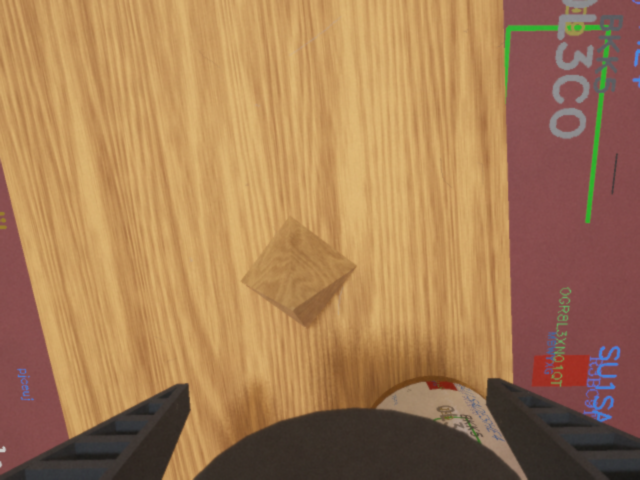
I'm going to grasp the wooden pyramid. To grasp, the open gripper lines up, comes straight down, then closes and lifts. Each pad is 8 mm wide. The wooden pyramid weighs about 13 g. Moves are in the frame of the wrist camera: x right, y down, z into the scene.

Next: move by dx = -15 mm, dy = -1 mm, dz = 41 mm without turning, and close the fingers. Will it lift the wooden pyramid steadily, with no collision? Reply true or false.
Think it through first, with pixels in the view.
Open fingertips: (185, 353) and (405, 349)
Their height above the table: 29 mm
Way in: clear.
Between the pads: nothing. They close 10 mm to the side of it.
Answer: false
